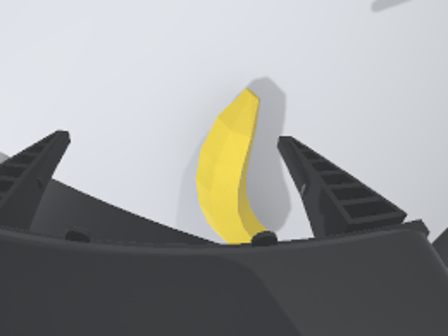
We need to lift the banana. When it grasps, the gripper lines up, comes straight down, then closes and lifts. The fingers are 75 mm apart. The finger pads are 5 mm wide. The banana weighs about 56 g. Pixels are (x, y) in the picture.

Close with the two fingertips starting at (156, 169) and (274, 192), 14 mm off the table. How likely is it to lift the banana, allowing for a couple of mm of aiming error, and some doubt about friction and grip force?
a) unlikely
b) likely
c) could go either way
c
